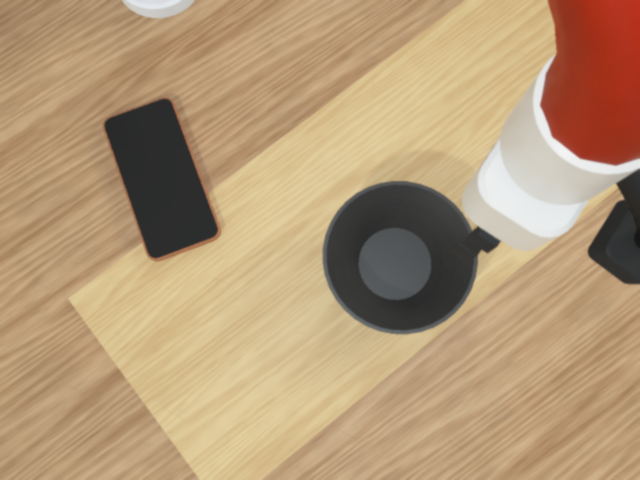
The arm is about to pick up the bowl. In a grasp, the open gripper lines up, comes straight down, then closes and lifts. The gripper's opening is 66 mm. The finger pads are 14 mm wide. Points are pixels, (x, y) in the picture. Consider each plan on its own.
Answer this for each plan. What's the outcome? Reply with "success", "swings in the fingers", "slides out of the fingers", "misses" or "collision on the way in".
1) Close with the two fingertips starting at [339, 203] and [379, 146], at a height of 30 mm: collision on the way in
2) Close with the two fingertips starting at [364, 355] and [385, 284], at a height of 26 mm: swings in the fingers
